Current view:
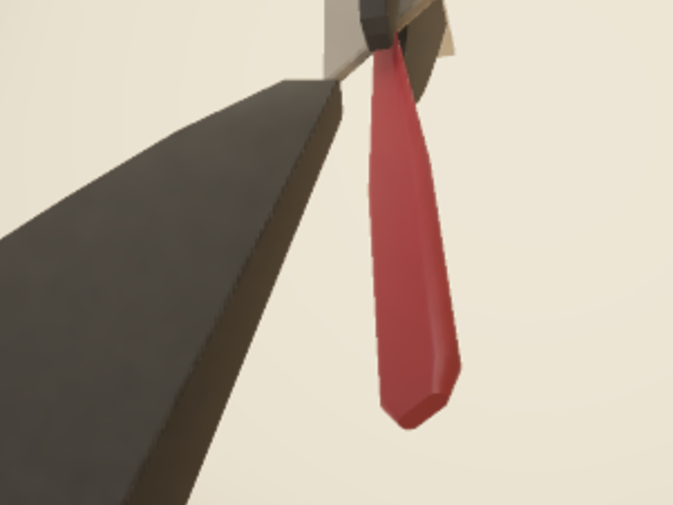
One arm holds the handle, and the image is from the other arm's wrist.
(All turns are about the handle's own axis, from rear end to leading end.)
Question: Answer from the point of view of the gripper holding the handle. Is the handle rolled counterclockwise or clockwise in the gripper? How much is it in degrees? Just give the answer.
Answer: Clockwise, 32°
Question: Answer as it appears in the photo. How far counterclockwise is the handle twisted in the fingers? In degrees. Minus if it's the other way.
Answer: 32
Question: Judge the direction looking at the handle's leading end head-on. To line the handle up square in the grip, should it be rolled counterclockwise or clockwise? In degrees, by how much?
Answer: Clockwise, 32°
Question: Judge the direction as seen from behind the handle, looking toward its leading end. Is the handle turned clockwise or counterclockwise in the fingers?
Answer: Clockwise
